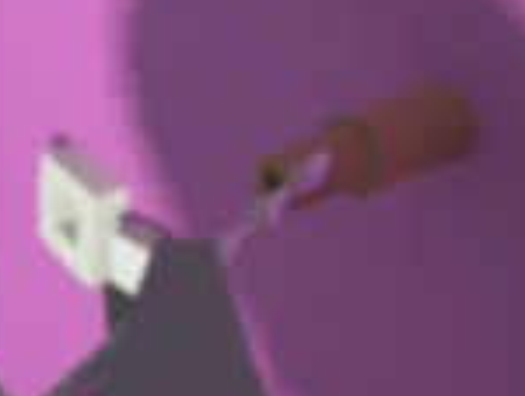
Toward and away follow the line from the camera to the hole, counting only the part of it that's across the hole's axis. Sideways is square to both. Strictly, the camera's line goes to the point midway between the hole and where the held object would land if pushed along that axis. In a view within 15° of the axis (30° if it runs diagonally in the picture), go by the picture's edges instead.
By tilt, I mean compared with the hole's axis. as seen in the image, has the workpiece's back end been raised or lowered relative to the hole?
it's been lowered.
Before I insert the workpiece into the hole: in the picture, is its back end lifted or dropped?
Dropped
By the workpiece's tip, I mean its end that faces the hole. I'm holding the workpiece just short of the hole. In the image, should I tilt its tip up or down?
Down
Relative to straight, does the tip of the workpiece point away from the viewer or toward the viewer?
away
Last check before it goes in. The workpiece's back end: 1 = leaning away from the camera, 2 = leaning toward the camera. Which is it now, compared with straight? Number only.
2
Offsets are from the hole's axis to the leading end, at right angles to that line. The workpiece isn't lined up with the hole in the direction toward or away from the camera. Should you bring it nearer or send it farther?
Farther
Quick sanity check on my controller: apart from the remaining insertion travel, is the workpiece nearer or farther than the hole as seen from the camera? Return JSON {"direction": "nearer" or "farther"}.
{"direction": "nearer"}
